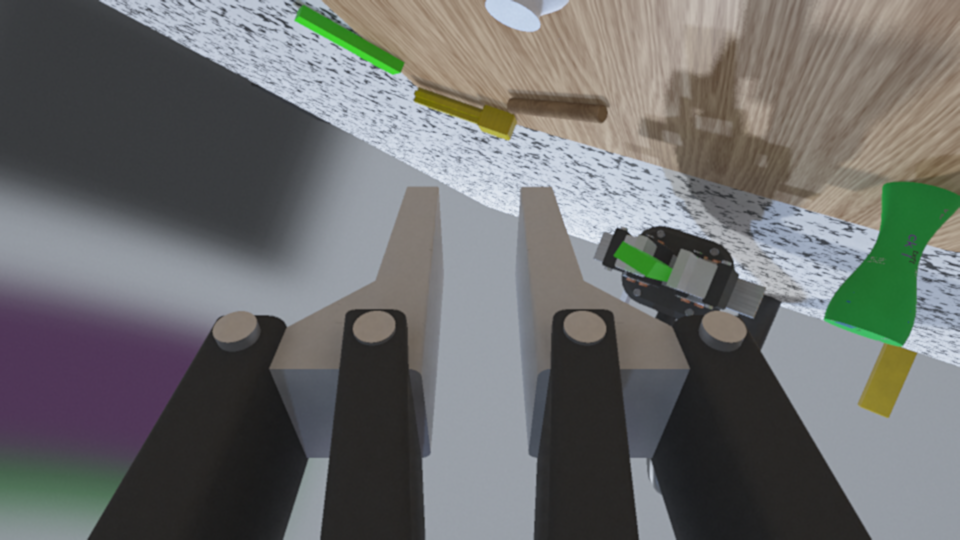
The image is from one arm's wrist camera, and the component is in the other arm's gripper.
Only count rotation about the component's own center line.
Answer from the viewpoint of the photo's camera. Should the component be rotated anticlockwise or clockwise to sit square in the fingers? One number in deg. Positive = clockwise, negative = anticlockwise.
-12.3
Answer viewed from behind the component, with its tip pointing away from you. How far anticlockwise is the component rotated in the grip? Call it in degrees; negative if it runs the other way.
12.3
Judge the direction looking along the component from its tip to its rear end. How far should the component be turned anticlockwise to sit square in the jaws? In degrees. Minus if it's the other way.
12.3
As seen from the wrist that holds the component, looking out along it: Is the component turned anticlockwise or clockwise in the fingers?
Anticlockwise
